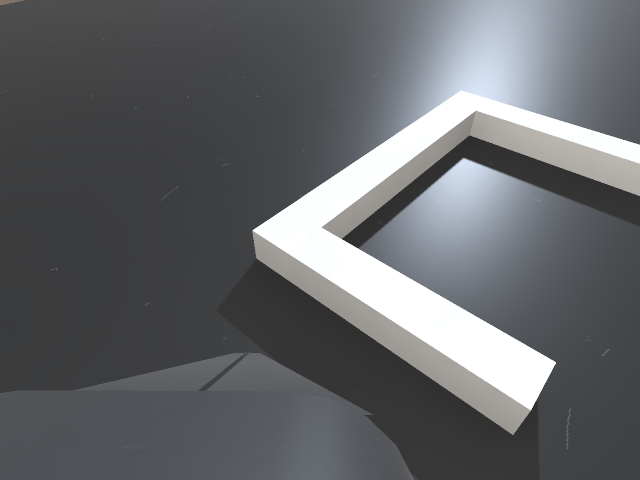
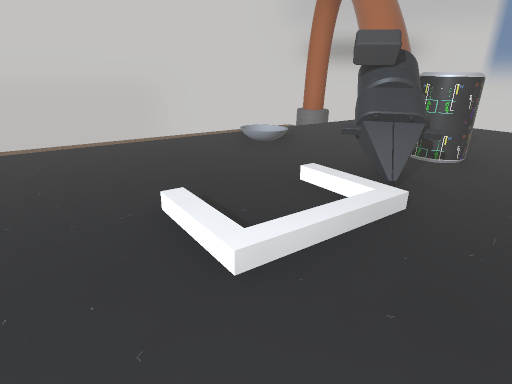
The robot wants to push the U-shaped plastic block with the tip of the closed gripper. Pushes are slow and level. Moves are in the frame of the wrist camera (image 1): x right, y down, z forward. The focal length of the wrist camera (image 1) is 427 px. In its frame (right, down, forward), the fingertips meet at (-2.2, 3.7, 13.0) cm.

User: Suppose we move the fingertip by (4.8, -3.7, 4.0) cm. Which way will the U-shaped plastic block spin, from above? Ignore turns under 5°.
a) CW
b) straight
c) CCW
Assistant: b
